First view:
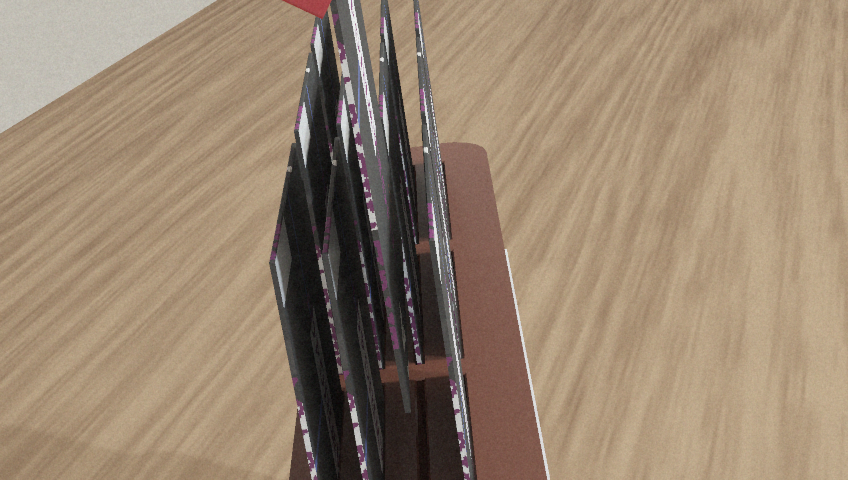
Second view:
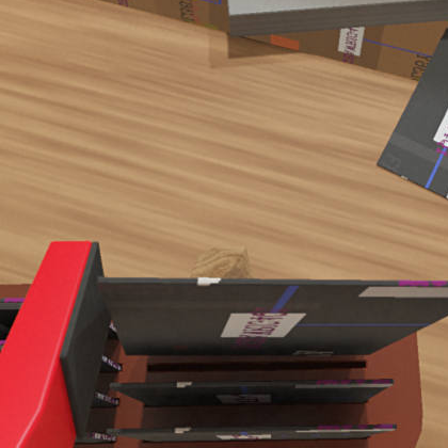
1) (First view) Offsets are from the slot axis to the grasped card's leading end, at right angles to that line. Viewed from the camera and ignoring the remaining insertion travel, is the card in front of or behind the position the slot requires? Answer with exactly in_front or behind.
behind
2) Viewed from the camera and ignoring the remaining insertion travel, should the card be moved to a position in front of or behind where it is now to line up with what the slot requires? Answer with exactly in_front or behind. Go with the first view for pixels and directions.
in_front
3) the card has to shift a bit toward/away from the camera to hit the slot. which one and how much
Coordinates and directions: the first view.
toward, 1.3 mm
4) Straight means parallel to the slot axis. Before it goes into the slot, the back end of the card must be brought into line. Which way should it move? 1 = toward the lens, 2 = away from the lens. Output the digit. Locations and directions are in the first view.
2
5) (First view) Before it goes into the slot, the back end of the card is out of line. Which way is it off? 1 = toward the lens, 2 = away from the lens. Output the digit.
1
